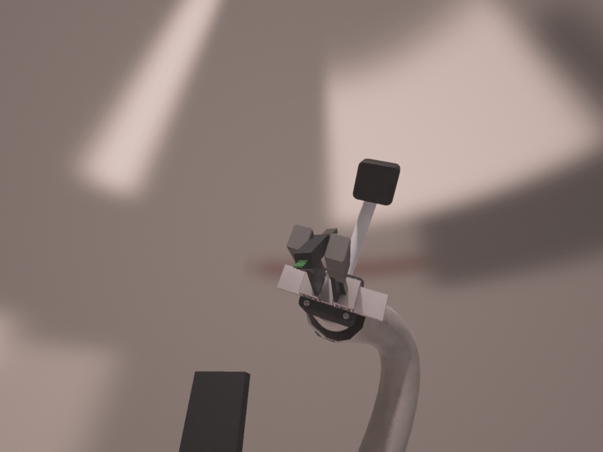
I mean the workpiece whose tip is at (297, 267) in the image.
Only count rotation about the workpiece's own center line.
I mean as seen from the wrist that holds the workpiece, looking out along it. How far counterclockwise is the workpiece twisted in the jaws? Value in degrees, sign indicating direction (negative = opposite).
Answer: -20
